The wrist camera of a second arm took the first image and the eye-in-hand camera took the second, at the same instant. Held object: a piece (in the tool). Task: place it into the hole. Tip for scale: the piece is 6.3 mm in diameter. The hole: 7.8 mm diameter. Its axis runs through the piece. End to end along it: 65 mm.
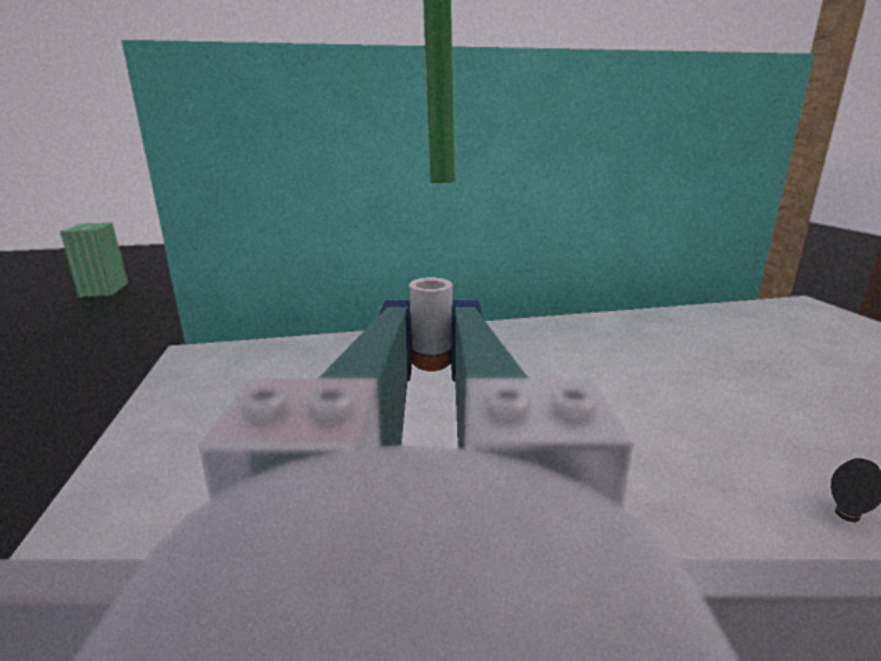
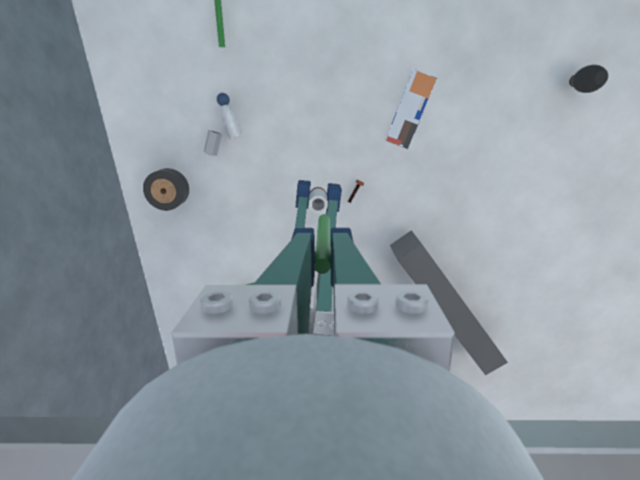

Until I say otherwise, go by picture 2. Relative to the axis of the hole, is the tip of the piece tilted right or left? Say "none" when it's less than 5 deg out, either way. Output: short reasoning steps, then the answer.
Tip at (324, 219)
50 mm back along its center line: (322, 252)
If it were straight, that would be at (326, 257)
The difference has a component of 3.2 px left
At about 2.41 px/mm, that's 3.2 / 2.41 = 1.3 mm
Its rear end leans asin(1.3 / 50) = 1° that way, so its tip points right
So: none

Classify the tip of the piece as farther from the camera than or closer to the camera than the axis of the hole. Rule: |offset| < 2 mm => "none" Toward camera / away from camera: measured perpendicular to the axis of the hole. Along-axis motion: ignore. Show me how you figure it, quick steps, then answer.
Picture 2: tip at (324, 219), hole at (318, 204)
Picture 1: tip at (442, 182), hole at (430, 284)
Let g be the gap along the axis, d the offset away from picture 2's camera, and s the offset to the right in picture 2
s ≈ 3.0 mm
In picture 2 it looks 8.0 mm out along the axis: 0.28 g + 0.96 d - 0.02 s = 8.0
In picture 1 it looks 25.0 mm out along the axis: 0.95 g - 0.32 d + 0.04 s = 25.0
Solving: g = 26.4 mm, d = 0.7 mm
So: none

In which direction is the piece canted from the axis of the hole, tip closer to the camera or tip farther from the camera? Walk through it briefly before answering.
Tip at (324, 219)
50 mm back along its center line: (322, 252)
If it were straight, that would be at (326, 257)
The difference has a component of 5.6 px closer to the camera
At about 2.21 px/mm, that's 5.6 / 2.21 = 2.5 mm
Its rear end leans asin(2.5 / 50) = 3° that way, so its tip points farther from the camera
So: Farther
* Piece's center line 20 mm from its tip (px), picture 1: (440, 92)
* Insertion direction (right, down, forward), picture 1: [0.00, 0.91, 0.40]
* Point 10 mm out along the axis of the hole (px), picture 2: (318, 209)
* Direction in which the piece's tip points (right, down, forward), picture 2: [0.02, -0.32, 0.95]
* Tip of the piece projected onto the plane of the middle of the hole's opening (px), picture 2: (323, 205)
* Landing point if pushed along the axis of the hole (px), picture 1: (442, 284)
